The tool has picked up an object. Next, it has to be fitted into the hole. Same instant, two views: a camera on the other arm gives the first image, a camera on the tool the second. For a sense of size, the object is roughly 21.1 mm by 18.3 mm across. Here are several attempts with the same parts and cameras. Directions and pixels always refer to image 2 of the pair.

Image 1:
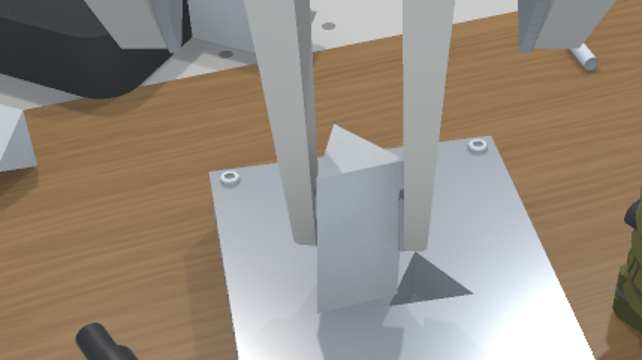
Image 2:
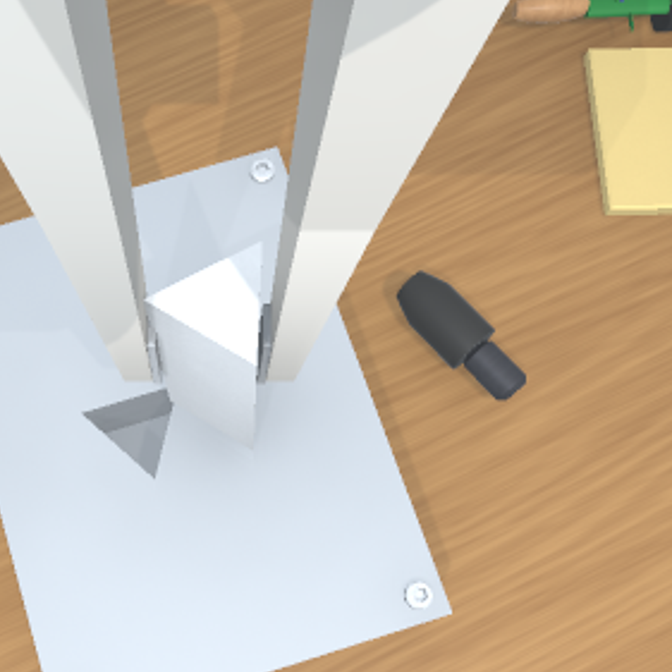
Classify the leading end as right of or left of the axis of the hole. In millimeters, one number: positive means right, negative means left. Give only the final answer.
19.5
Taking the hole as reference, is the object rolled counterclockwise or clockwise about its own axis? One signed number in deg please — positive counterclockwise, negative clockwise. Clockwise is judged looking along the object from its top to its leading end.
10
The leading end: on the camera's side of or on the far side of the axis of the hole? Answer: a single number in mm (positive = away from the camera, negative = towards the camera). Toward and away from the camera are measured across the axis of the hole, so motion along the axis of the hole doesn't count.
2.2
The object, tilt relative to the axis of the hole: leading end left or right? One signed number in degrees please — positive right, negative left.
2
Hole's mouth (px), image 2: [138, 425]
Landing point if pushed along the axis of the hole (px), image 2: [226, 404]

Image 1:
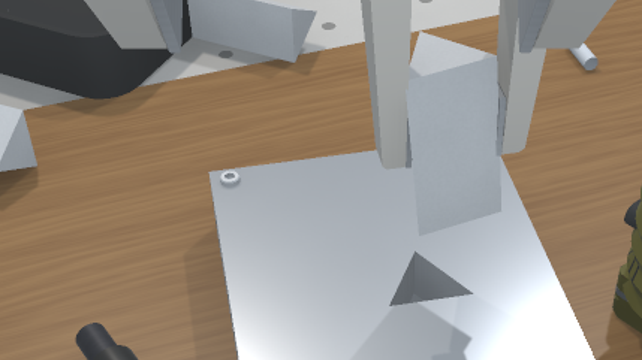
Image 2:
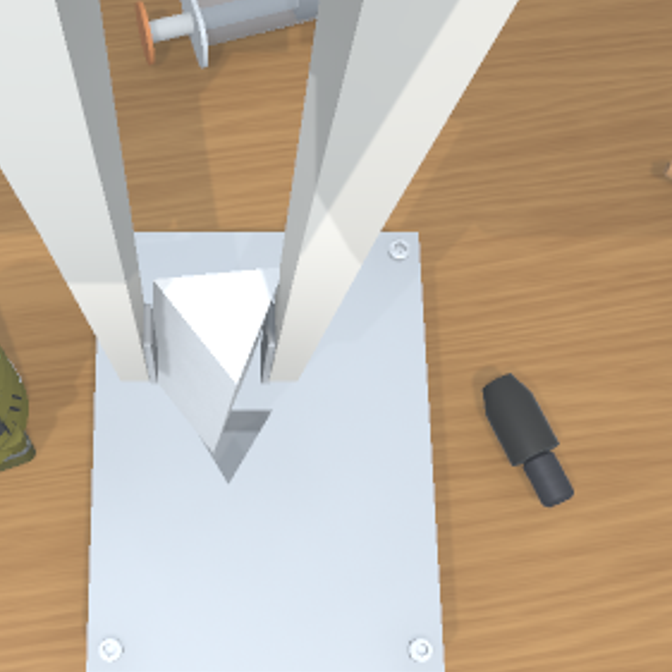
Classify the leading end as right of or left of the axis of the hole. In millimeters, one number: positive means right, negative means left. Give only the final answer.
-5.5
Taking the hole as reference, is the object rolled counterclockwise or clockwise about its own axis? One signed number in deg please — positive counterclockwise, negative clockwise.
8
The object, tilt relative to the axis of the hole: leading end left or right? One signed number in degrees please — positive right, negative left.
-5
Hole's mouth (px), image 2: [228, 434]
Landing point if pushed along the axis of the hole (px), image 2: [205, 434]

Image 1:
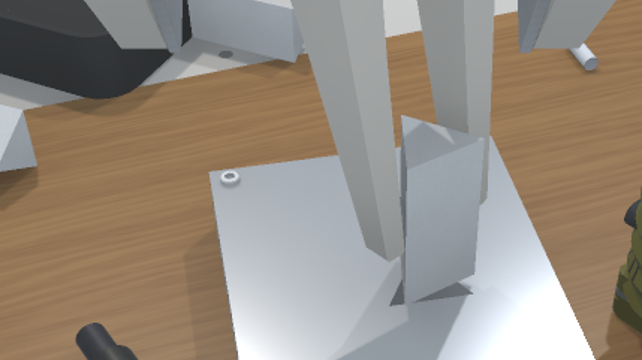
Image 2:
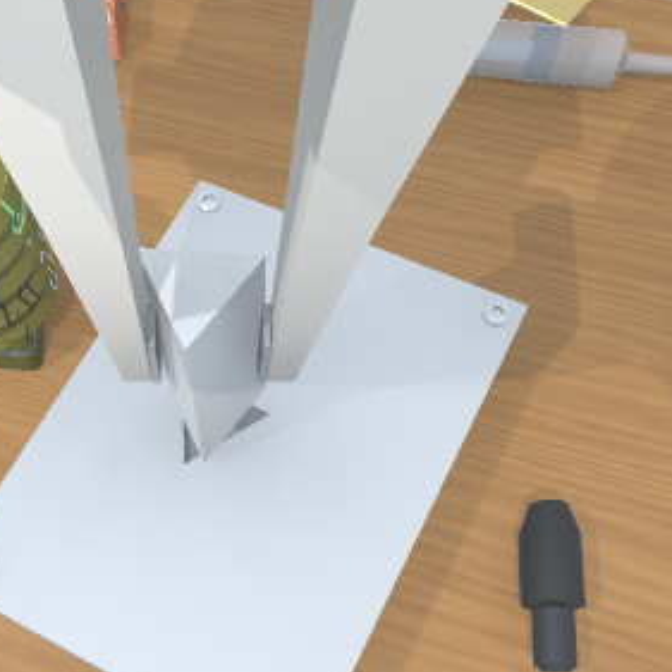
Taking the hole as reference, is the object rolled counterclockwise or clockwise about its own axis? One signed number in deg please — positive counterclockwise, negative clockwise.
21
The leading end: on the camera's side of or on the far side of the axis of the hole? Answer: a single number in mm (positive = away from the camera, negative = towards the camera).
0.0
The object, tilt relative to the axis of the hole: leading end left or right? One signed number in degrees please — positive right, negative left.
0
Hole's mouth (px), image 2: [212, 416]
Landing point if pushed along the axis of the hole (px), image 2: [212, 416]
